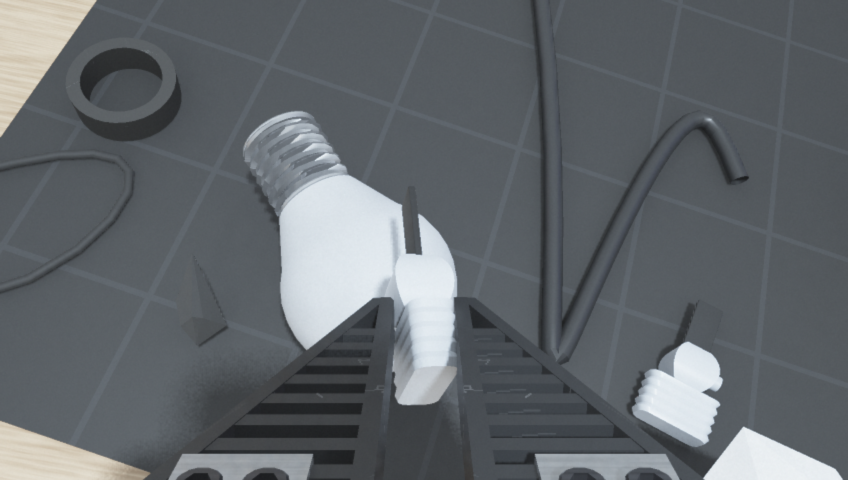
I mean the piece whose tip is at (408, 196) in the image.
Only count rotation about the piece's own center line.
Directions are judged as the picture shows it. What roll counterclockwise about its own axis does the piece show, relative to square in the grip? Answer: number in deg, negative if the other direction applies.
-12
